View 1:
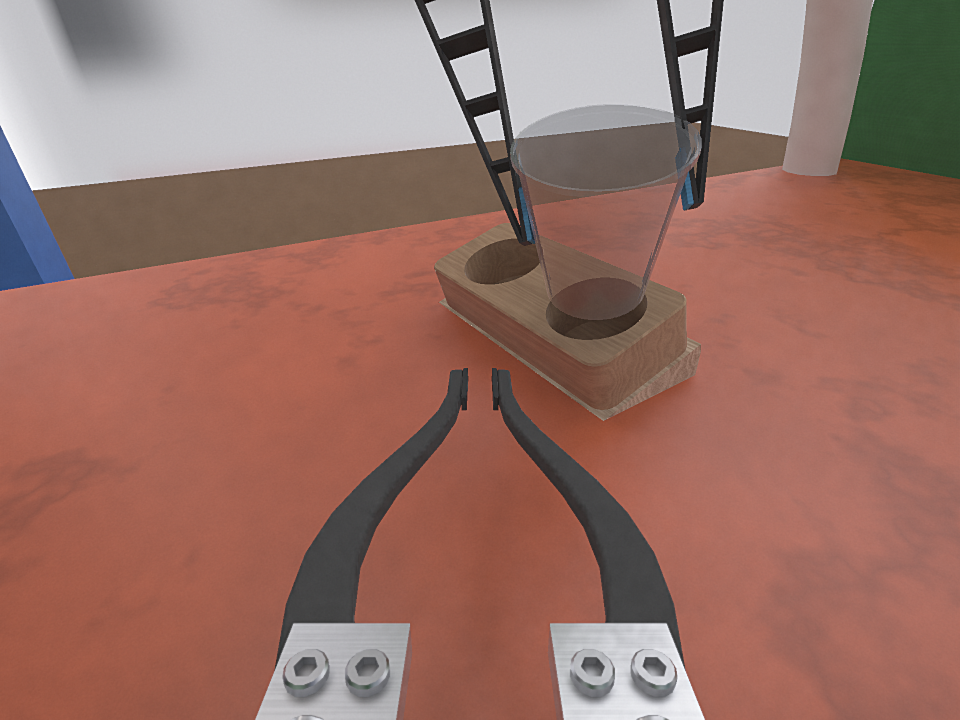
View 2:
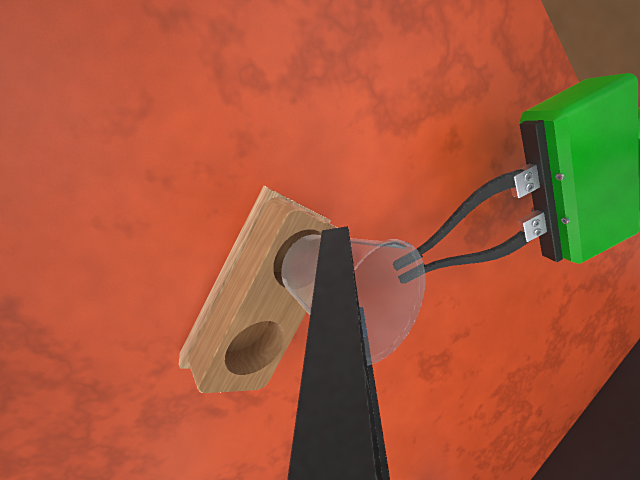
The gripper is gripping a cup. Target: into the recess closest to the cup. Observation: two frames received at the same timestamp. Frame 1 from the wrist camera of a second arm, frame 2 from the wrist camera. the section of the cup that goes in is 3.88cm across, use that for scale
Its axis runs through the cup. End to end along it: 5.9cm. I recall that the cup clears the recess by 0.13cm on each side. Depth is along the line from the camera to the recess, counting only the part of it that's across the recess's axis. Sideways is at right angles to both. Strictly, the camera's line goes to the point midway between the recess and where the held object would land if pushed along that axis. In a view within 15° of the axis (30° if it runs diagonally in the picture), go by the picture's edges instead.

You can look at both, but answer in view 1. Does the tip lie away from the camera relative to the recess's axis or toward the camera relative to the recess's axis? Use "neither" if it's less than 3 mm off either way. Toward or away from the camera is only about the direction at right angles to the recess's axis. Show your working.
View 1: tip at [595, 286], recess at [595, 306]
View 2: tip at [309, 266], recess at [303, 260]
Let g be the gap along the axis, d the offset away from view 1's camera, and s the offset to the right in view 1
s ≈ 1.1 mm
In view 1 it looks 7.9 mm out along the axis: 0.8 g + 0.61 d = 7.9
In view 2 it looks 0.3 mm across the axis (down is positive): 0.92 d - 0.4 s = 0.3
Solving: g = 9.3 mm, d = 0.8 mm
Final answer: neither
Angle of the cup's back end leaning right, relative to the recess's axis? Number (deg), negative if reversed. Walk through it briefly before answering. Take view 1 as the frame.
Tip at [595, 286]
50 mm back along its center line: [601, 170]
If it were straight, that would be at [577, 167]
The difference has a component of 22.5 px right
At about 3.09 px/mm, that's 22.5 / 3.09 = 7.3 mm
Its back end leans asin(7.3 / 50) = 8° that way, so its tip points left
Final answer: 8
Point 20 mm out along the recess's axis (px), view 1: [589, 266]
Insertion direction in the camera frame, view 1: [0.26, 0.72, 0.64]
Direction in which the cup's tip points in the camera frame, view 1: [0.12, 0.67, 0.73]
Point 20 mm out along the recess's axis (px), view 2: [321, 275]
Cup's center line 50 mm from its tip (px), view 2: [370, 296]
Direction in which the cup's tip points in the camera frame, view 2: [-0.60, -0.22, 0.77]
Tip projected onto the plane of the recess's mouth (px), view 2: [301, 259]
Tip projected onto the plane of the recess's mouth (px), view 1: [597, 305]
